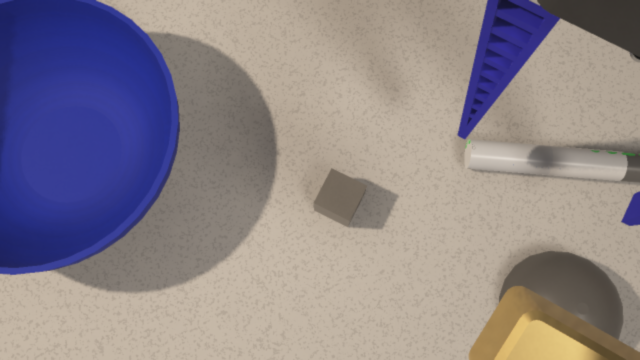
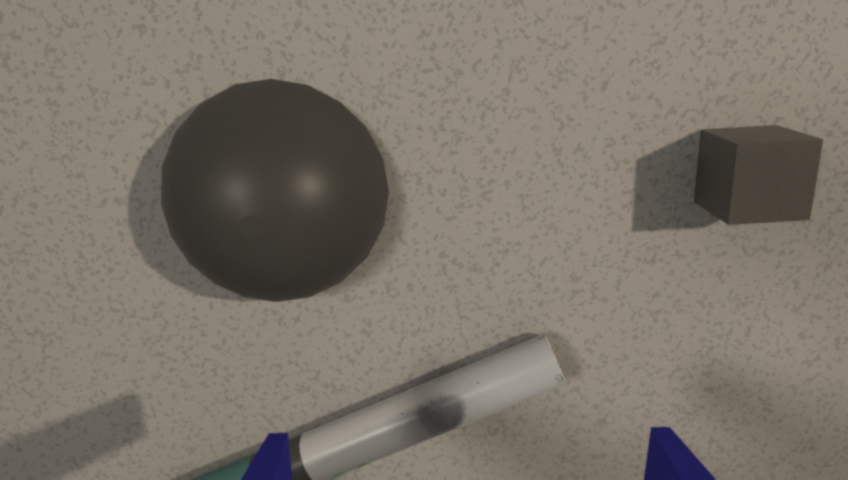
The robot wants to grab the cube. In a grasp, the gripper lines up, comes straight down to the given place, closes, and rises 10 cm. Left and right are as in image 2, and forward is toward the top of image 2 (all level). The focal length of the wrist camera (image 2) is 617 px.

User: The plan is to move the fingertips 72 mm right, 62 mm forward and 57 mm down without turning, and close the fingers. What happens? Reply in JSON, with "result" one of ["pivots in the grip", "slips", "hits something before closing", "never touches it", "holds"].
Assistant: {"result": "holds"}
